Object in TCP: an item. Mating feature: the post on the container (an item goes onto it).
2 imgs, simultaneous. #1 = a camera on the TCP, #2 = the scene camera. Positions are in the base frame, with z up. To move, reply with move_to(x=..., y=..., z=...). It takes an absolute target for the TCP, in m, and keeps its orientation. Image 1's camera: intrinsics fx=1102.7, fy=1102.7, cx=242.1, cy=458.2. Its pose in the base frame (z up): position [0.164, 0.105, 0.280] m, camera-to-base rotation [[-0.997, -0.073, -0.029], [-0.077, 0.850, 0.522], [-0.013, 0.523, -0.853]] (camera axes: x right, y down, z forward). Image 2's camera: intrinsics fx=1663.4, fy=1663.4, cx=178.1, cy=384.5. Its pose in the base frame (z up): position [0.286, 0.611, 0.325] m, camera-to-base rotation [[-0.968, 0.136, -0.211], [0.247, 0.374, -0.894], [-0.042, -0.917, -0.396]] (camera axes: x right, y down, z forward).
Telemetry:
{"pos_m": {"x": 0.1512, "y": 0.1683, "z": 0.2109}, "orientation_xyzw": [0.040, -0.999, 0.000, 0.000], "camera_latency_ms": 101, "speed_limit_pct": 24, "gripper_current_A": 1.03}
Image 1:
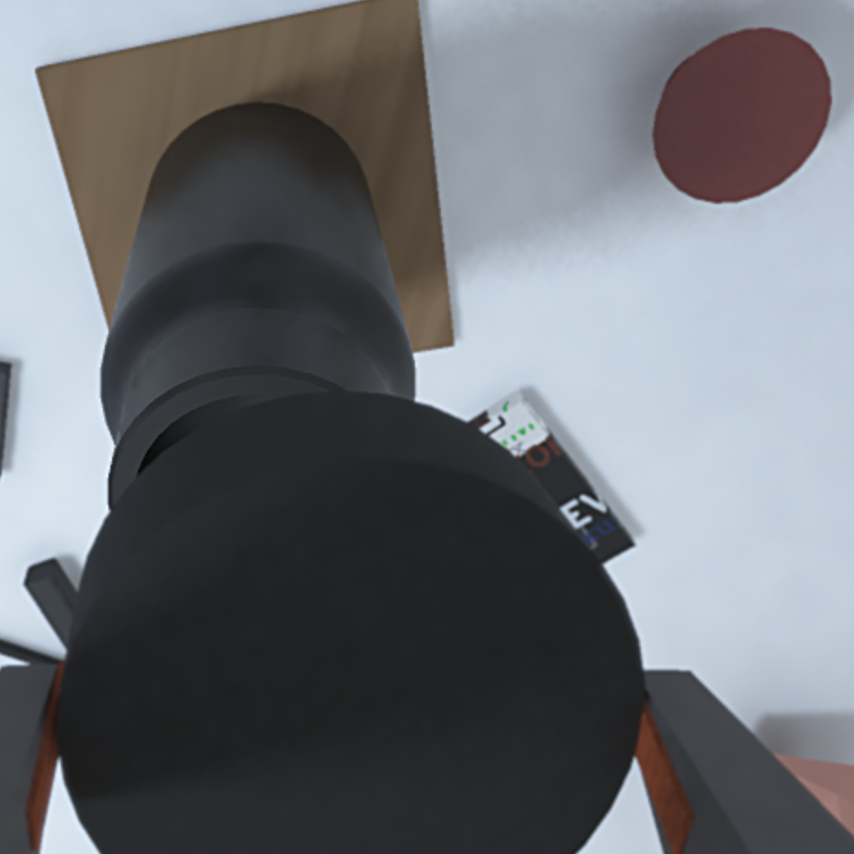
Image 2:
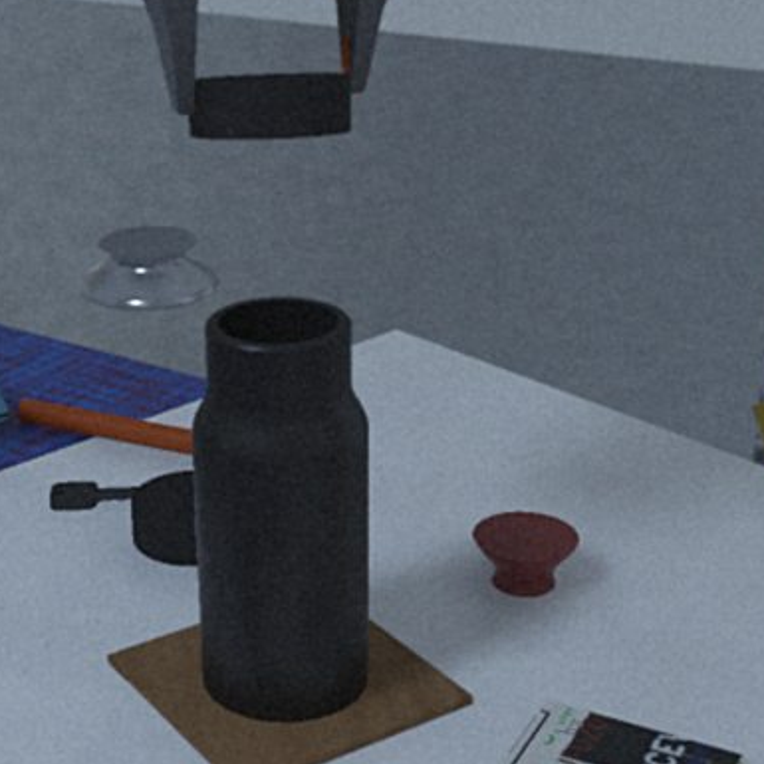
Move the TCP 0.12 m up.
move_to(x=0.1512, y=0.1683, z=0.3309)
